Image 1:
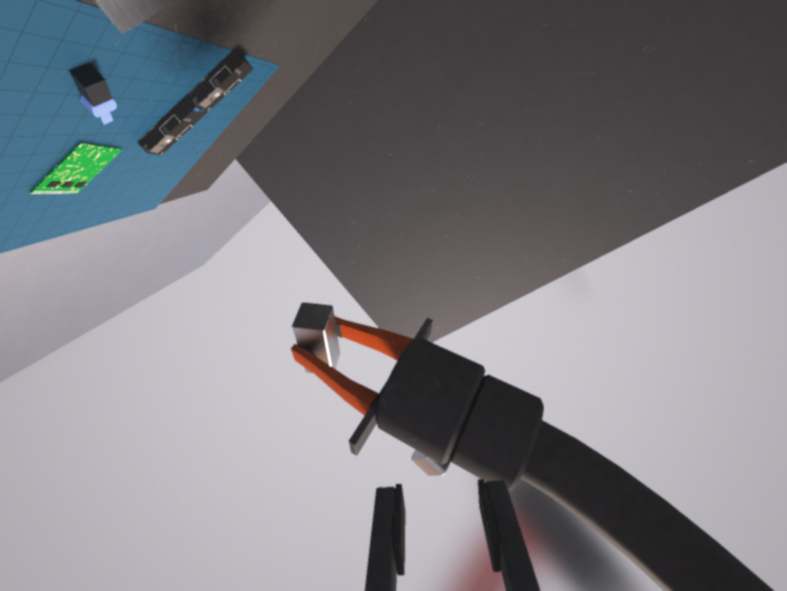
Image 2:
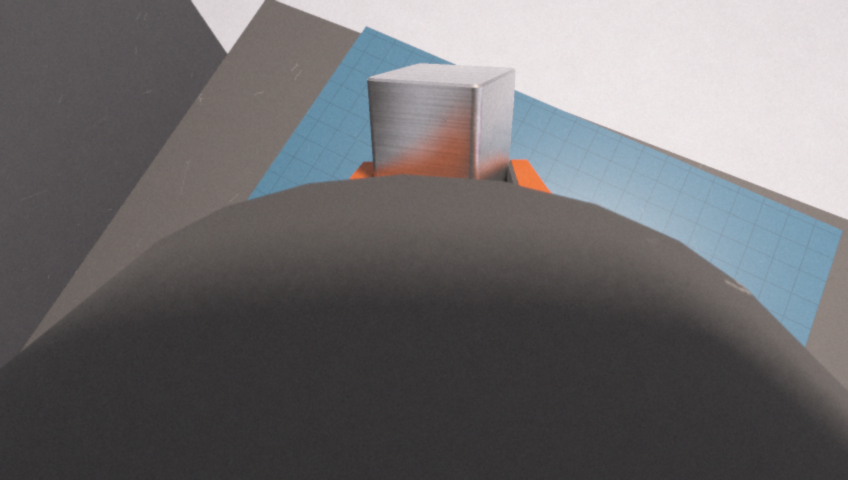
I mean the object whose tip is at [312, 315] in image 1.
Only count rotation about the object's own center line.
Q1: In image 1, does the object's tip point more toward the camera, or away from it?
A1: Toward

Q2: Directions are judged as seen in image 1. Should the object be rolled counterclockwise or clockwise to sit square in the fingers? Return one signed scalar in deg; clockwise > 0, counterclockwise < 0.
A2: 22

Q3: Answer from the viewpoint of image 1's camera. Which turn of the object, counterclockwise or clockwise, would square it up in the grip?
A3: Clockwise

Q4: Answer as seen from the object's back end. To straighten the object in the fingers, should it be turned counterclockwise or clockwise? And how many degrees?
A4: Counterclockwise, 22°

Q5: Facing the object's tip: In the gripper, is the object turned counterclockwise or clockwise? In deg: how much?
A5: Counterclockwise, 22°
